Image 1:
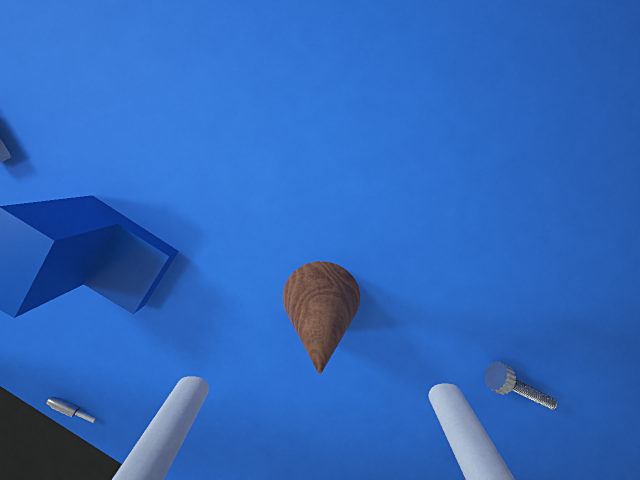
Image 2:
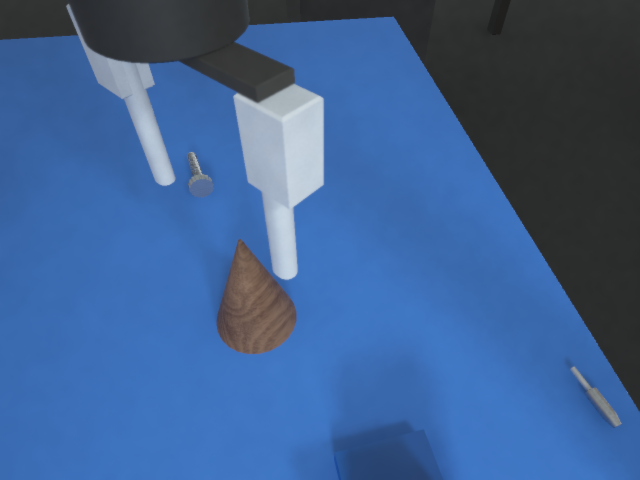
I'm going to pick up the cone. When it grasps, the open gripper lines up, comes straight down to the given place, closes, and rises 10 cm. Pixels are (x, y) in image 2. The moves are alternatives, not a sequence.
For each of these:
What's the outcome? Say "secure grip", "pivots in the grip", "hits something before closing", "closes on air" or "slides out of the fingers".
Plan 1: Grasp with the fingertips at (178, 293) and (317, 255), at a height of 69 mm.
slides out of the fingers
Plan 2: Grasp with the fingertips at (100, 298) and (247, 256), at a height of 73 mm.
hits something before closing
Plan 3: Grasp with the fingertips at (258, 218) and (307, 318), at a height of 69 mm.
closes on air
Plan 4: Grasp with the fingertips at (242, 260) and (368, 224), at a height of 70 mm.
hits something before closing
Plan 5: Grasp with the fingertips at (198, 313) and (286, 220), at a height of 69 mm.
secure grip
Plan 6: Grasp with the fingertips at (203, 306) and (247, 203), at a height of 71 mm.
closes on air
